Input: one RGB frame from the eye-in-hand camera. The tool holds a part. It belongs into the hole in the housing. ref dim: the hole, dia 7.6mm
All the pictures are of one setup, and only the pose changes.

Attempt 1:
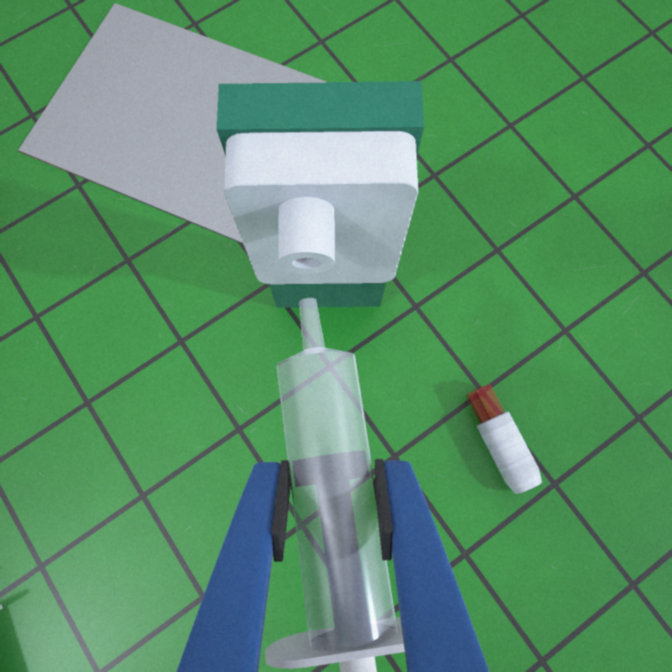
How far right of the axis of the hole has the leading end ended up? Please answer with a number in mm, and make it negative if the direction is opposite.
0.3

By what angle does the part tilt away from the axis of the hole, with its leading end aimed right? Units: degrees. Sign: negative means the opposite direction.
-8

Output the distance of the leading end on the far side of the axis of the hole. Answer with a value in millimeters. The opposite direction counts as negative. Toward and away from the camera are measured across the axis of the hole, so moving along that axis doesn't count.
-2.3

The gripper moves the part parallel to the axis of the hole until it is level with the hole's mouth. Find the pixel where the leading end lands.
(307, 259)

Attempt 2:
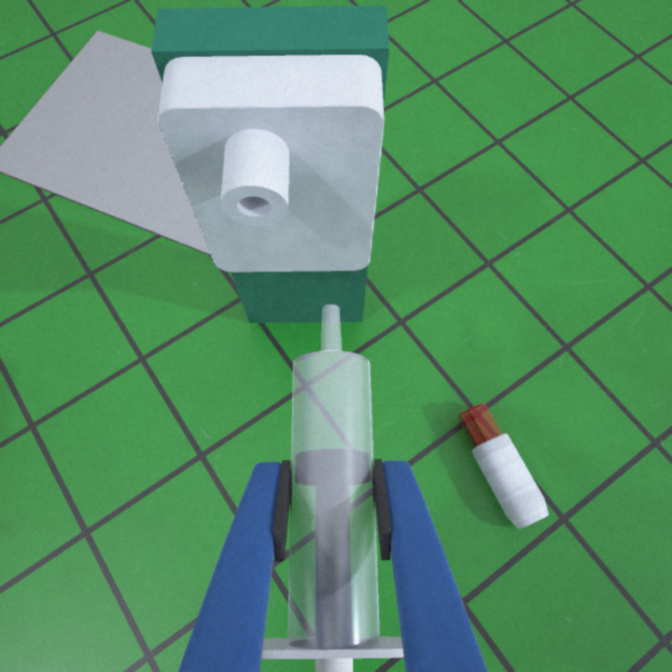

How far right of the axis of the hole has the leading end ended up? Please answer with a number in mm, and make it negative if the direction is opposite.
19.1

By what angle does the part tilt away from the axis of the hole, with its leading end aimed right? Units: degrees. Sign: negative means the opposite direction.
0

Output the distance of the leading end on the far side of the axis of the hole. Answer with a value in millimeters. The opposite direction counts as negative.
28.8

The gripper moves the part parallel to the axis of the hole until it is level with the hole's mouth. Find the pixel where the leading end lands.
(330, 271)

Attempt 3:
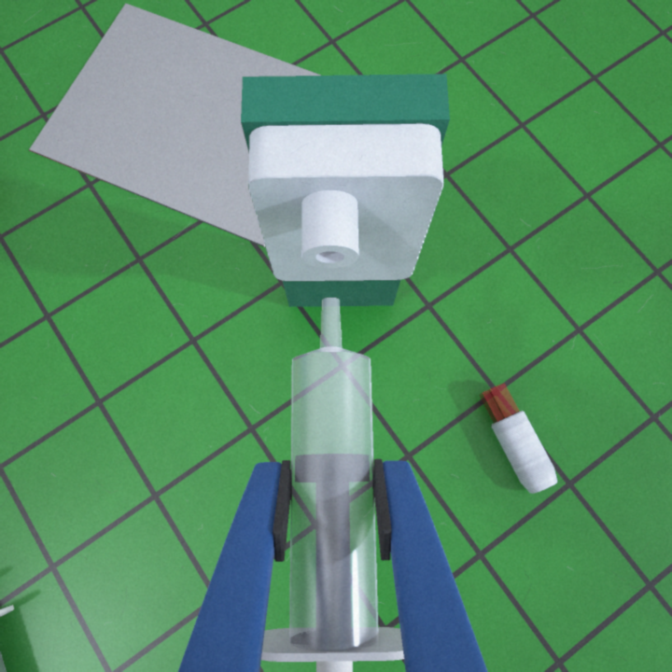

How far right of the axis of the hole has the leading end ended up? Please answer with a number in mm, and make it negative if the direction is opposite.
0.0

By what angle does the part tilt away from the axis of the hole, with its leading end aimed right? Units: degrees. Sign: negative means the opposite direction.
0

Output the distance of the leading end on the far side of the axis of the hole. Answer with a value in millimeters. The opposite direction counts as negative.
0.0

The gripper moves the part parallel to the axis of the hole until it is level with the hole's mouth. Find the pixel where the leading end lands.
(330, 257)

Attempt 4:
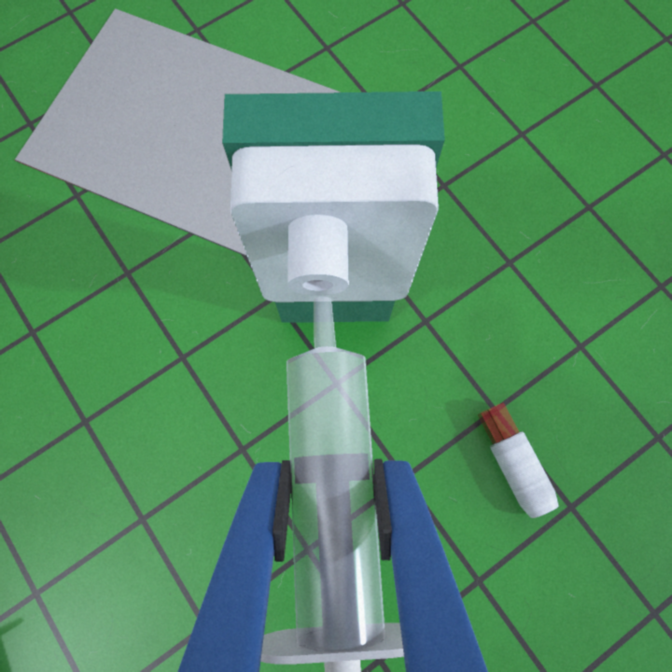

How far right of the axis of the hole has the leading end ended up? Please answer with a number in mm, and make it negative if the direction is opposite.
1.1

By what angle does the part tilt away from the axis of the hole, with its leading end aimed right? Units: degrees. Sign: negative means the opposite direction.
-3

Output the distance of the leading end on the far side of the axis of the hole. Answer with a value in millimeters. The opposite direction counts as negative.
5.3

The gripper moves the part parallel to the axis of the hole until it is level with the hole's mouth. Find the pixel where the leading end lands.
(322, 292)

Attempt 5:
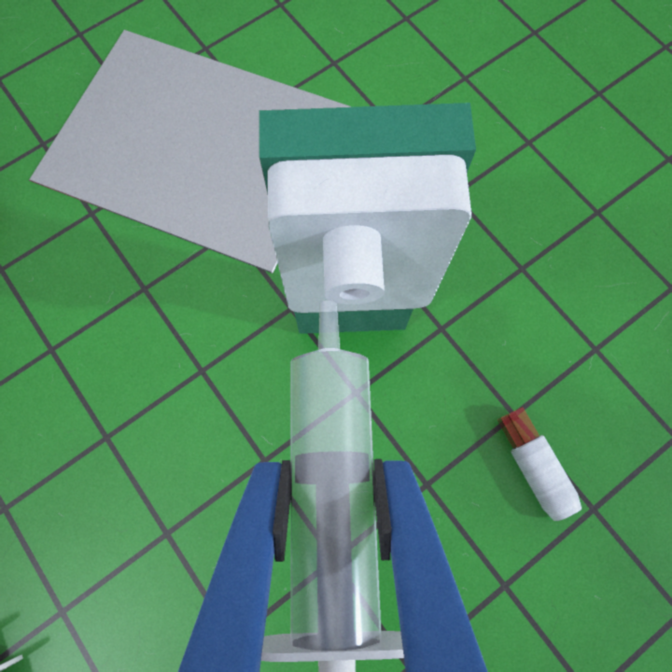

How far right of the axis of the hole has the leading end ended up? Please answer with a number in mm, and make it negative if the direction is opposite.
-6.9

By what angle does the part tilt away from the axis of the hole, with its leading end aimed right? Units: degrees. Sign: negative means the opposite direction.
1

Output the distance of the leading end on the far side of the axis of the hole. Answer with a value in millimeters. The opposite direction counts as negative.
5.4

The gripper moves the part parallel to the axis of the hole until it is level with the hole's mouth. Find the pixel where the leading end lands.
(328, 302)

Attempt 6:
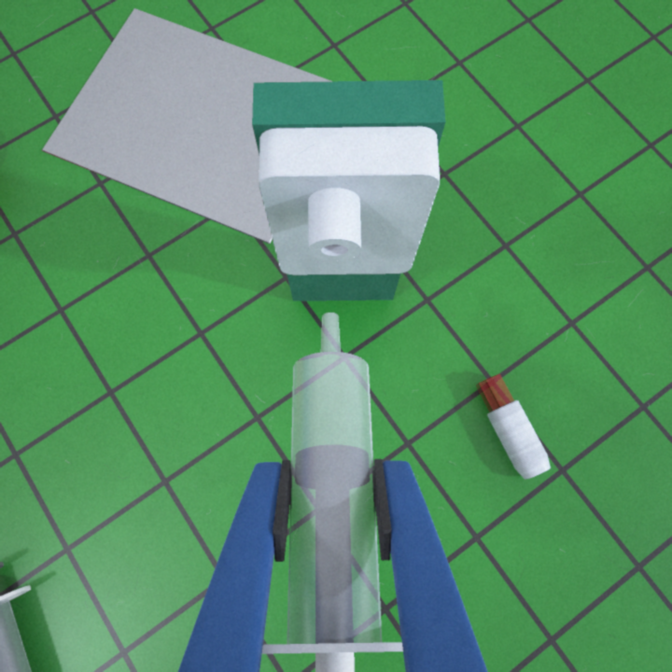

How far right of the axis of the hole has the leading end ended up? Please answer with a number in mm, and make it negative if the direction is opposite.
-1.4

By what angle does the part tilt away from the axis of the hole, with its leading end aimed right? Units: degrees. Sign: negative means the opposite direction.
0

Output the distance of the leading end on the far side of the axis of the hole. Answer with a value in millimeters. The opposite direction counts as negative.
0.4

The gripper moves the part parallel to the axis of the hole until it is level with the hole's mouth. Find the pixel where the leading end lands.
(329, 250)

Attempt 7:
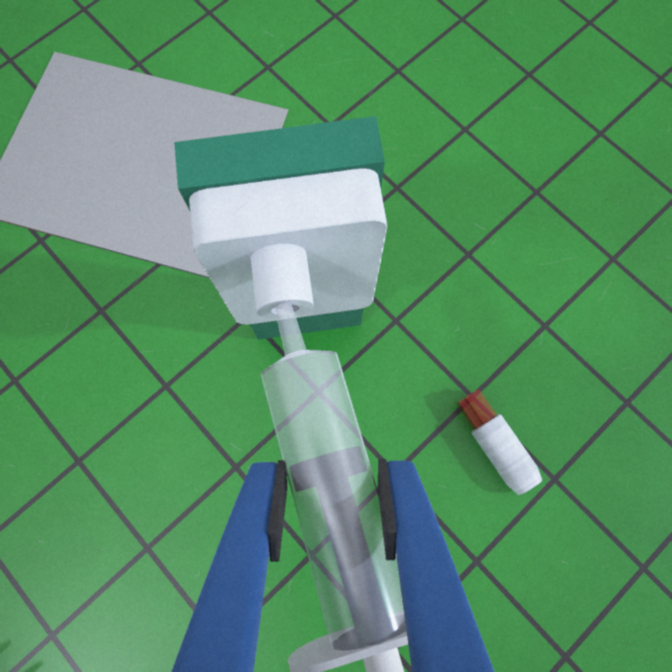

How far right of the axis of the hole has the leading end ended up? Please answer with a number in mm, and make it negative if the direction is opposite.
-0.5

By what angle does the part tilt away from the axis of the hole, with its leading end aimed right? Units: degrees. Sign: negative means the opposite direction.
-8

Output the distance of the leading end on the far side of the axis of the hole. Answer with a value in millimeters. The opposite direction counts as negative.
-4.1

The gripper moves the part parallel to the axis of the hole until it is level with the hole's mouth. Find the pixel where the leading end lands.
(282, 304)
